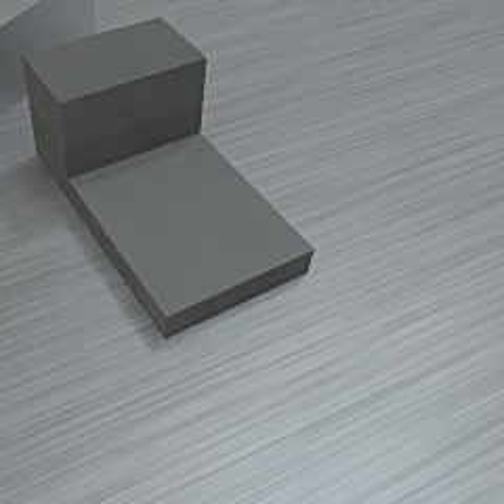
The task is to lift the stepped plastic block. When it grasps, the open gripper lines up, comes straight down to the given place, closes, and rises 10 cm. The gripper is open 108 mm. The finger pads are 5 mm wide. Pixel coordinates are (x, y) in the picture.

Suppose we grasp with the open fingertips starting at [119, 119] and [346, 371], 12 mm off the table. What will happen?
A finger hits the stepped plastic block on the way in.
